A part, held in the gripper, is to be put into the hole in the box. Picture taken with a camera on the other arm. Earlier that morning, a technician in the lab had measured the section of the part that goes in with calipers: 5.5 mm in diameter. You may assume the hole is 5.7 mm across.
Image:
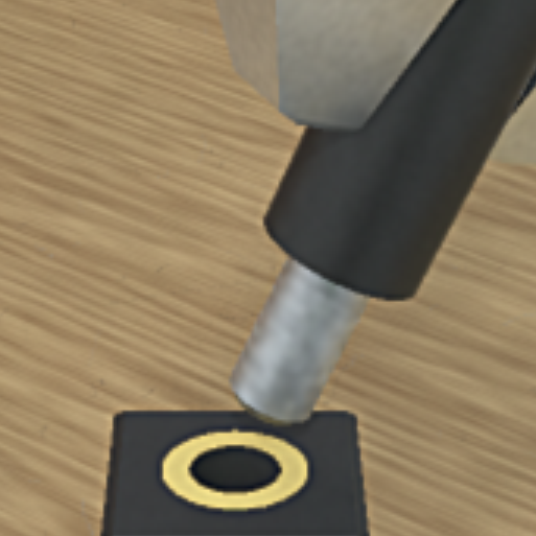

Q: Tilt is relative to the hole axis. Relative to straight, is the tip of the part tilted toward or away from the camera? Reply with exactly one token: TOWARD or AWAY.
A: TOWARD
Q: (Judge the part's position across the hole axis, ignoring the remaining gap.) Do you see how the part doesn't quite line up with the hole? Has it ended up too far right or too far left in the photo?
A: It's ended up too far right.
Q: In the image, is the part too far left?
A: No
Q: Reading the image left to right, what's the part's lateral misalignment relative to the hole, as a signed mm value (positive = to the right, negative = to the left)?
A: +1.8 mm
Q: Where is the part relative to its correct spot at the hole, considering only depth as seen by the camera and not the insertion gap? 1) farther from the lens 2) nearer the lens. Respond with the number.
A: 1
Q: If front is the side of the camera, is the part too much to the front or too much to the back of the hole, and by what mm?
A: Too much to the back, 2.9 mm.
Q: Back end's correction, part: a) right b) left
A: b
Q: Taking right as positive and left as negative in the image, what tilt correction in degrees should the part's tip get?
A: 24°
